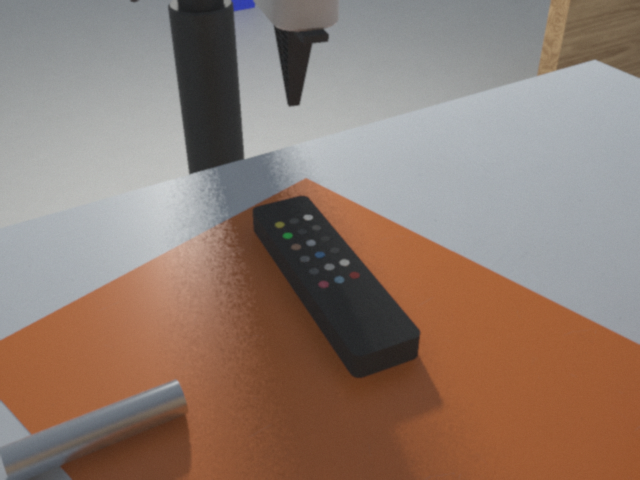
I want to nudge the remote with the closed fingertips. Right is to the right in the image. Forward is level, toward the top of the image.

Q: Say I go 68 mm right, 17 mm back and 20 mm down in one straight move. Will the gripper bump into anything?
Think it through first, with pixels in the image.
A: Path of the gripper's tip: [293, 104] to [380, 136]
Height above the table: 88 mm to 69 mm
Nothing is in the way.
Answer: No.
